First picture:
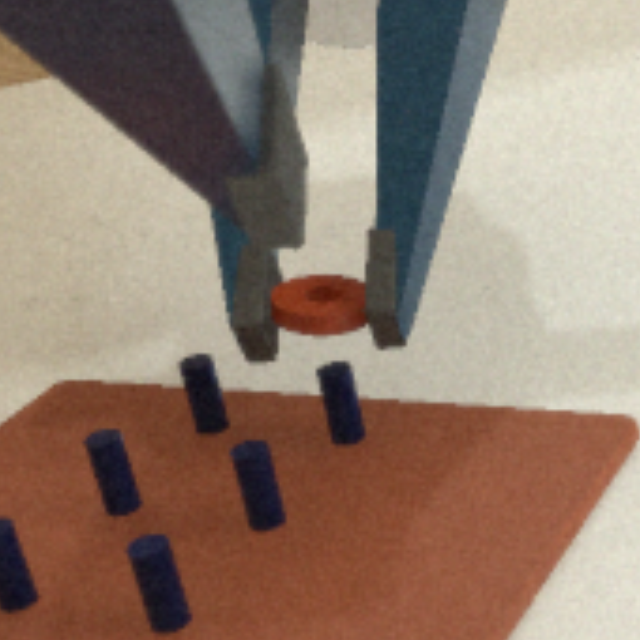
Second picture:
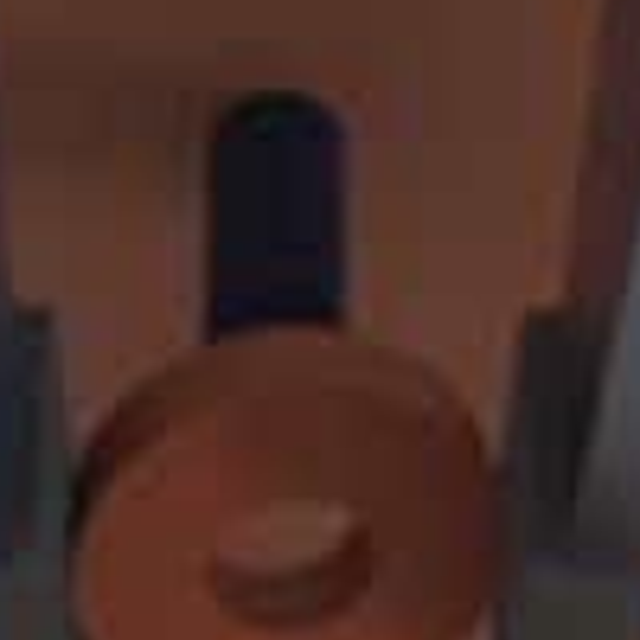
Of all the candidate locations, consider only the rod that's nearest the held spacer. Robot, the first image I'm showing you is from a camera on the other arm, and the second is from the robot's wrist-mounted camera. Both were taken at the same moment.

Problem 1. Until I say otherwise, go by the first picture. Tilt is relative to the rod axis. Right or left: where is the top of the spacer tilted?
right
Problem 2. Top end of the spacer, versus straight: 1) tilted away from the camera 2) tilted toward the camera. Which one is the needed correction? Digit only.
1
